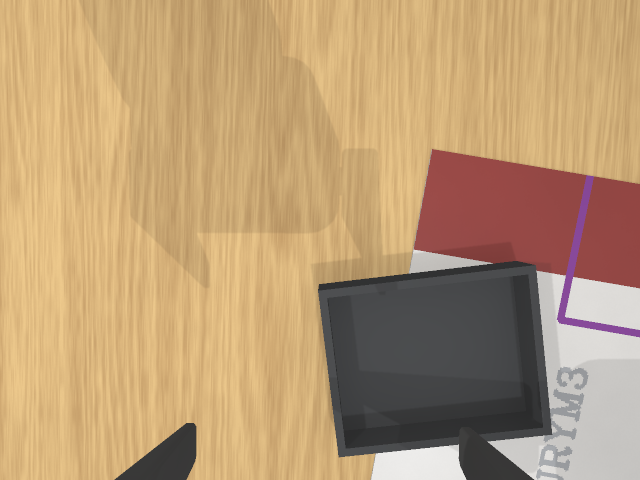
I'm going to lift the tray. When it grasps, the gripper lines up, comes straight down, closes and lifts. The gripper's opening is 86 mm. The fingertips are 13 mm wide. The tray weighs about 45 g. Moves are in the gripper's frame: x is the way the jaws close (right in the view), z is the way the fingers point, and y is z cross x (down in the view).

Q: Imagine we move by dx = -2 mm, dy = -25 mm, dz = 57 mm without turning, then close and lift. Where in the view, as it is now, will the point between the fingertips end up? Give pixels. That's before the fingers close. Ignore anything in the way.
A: (323, 322)

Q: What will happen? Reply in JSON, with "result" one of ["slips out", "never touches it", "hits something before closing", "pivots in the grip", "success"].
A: {"result": "never touches it"}

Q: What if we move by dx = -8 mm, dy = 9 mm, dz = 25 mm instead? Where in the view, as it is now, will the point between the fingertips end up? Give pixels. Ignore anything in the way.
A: (307, 427)
